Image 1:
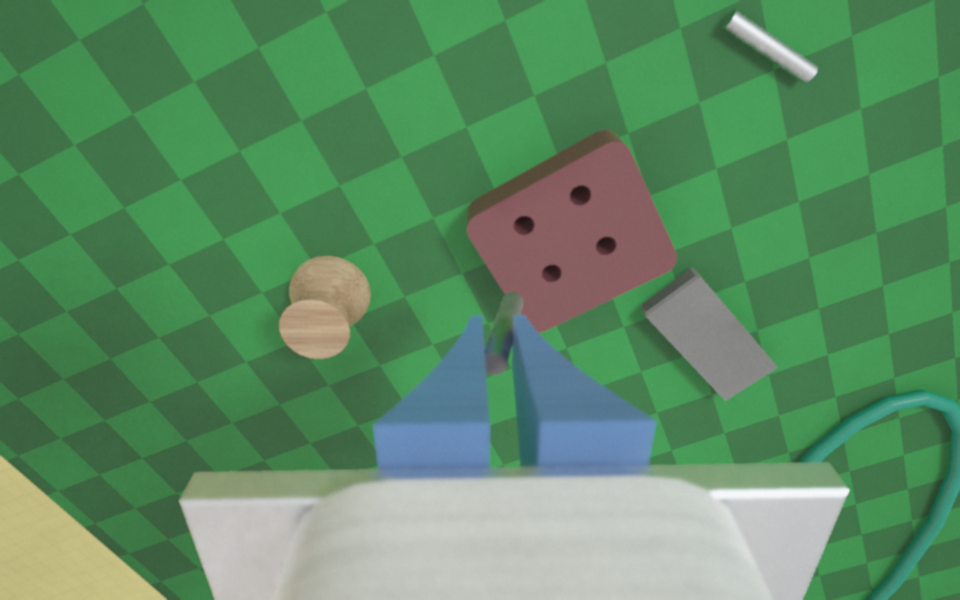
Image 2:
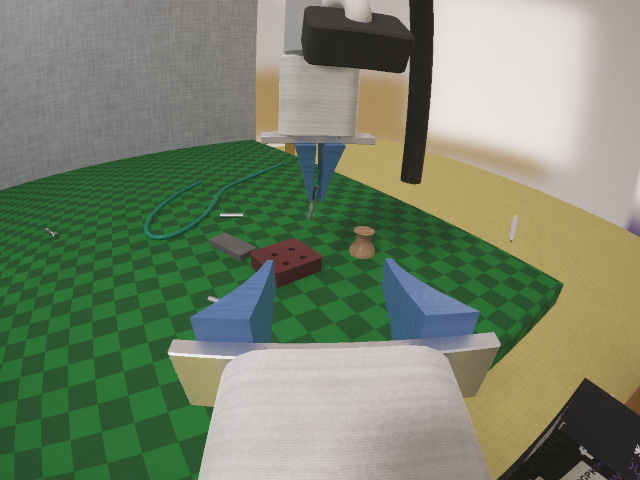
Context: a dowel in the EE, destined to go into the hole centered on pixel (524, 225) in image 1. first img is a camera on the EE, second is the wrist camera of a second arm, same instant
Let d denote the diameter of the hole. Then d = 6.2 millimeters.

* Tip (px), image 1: [512, 301]
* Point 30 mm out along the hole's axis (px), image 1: [533, 270]
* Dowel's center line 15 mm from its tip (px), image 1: [504, 329]
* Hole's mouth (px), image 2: [303, 257]
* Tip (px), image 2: [309, 218]
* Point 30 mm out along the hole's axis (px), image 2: [303, 226]
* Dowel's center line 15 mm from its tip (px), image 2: [313, 202]
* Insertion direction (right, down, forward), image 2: [-0.04, 0.88, 0.48]
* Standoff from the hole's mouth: 34.9 mm
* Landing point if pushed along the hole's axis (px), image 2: [308, 253]
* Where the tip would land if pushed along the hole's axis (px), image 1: [505, 244]
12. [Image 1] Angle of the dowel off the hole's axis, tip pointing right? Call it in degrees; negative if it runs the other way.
+11
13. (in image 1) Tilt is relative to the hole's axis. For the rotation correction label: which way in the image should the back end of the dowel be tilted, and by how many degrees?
Right, 11°
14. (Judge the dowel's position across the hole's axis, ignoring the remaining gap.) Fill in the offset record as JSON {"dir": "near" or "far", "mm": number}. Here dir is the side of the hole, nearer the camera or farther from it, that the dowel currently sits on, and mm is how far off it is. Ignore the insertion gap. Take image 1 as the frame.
{"dir": "far", "mm": 5.1}
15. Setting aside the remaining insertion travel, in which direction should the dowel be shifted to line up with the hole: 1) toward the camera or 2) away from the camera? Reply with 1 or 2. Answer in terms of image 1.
1
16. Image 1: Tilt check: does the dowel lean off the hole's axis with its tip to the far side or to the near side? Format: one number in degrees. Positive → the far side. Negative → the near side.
+5
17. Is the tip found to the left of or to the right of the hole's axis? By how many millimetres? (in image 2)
Right, 4.7 mm
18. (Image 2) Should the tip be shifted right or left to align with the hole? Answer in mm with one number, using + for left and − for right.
+4.7
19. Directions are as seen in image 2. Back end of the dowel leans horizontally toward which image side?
Right
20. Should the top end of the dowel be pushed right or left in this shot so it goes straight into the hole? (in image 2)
Left.
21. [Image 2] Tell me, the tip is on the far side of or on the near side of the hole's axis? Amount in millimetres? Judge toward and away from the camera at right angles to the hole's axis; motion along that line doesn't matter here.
Far side, 6.8 mm
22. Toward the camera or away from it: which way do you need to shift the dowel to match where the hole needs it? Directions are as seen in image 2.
Toward
